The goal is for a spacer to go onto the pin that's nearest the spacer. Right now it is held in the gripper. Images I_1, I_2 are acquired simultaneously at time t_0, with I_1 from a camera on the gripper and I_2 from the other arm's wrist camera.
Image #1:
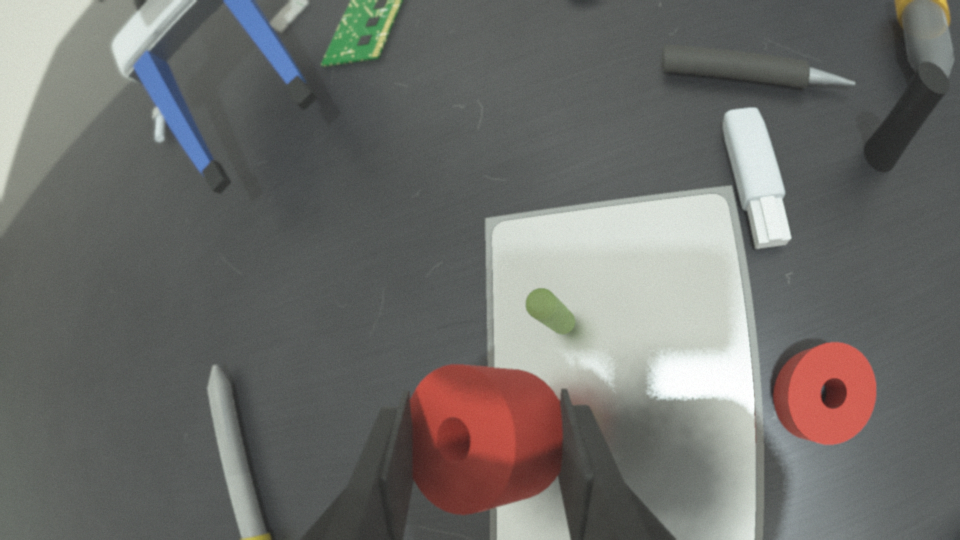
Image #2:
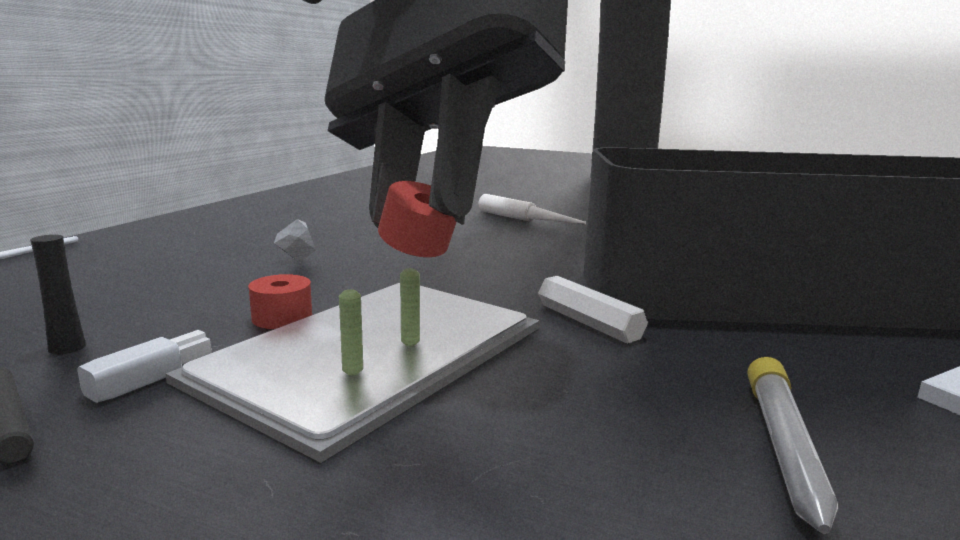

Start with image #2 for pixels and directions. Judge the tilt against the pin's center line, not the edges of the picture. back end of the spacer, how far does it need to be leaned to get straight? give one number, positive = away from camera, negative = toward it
+14°

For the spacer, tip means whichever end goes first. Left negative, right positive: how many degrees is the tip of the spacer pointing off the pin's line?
-15°

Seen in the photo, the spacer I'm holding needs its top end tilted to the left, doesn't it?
Yes

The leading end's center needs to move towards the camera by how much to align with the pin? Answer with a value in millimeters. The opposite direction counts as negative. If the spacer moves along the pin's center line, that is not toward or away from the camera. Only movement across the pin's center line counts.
-4.1

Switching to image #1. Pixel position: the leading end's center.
(511, 434)

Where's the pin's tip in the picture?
(543, 438)

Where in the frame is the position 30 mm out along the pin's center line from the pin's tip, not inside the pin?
(508, 450)

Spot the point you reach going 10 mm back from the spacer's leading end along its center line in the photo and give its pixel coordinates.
(482, 437)

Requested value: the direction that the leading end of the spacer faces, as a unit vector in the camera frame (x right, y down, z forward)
[0.65, 0.21, 0.73]

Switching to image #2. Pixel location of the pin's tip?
(409, 269)

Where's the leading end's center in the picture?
(413, 238)

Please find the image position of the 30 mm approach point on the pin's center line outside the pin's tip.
(409, 201)

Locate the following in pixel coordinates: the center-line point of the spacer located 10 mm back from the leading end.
(419, 217)

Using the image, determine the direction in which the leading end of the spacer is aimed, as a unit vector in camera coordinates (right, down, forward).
[-0.31, 0.83, 0.47]

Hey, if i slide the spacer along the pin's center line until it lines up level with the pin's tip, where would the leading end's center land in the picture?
(413, 272)

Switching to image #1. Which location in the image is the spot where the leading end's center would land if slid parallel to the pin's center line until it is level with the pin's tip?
(528, 430)
